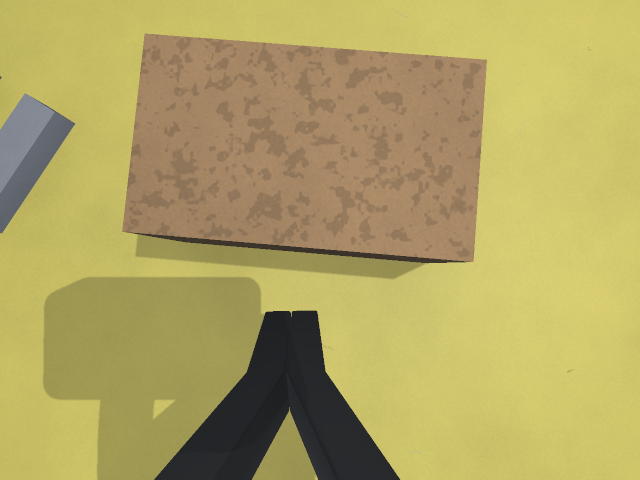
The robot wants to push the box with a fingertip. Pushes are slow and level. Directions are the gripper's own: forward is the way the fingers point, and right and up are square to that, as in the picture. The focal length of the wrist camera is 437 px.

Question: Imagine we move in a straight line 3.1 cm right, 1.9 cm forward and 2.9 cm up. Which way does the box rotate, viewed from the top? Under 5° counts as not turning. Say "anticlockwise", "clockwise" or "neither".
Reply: anticlockwise
